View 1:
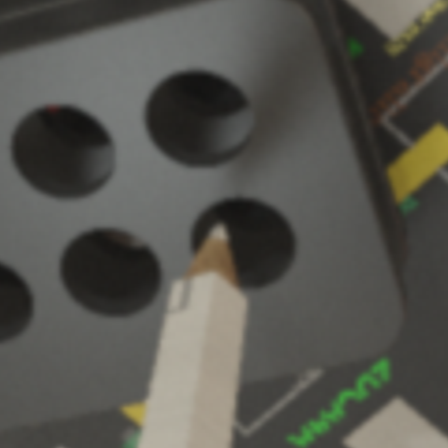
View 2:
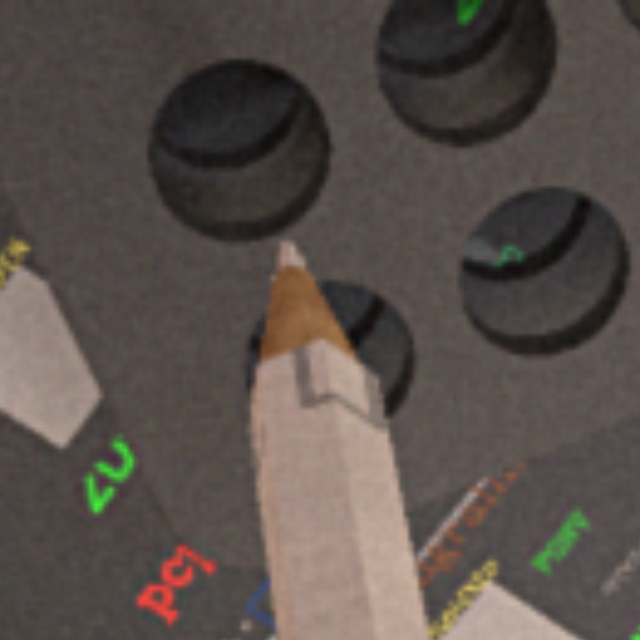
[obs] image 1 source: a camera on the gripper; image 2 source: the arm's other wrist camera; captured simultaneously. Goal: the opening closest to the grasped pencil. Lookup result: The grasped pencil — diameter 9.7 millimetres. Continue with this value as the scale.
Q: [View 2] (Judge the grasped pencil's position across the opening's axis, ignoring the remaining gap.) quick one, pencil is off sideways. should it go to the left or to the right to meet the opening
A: to the left

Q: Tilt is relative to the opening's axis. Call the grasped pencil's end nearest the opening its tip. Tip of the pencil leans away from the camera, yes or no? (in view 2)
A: No

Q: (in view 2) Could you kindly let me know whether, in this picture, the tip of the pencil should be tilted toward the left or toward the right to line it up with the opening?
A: The tip should be tilted toward the left.

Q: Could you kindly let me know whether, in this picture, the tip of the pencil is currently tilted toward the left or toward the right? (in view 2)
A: The tip is tilted toward the right.

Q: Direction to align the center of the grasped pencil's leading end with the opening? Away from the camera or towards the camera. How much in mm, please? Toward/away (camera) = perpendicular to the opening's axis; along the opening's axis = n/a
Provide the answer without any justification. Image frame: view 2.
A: Towards, 5.6 mm
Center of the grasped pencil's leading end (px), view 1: (219, 229)
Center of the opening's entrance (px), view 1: (243, 244)
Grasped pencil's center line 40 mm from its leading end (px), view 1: (192, 391)
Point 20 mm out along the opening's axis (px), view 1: (225, 329)
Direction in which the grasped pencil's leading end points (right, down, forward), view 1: [0.11, -0.32, 0.94]
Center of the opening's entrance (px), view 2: (240, 153)
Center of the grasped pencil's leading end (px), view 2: (286, 246)
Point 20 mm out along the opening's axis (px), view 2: (271, 259)
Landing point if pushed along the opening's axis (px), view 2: (277, 217)
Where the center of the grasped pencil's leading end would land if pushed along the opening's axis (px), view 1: (224, 207)

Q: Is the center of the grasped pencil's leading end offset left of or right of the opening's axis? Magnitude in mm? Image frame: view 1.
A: Left, 3.4 mm

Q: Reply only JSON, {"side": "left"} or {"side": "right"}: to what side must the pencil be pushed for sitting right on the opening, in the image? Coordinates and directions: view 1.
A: {"side": "right"}

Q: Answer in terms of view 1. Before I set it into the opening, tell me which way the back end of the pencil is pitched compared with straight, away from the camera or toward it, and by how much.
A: Toward the camera by 6°
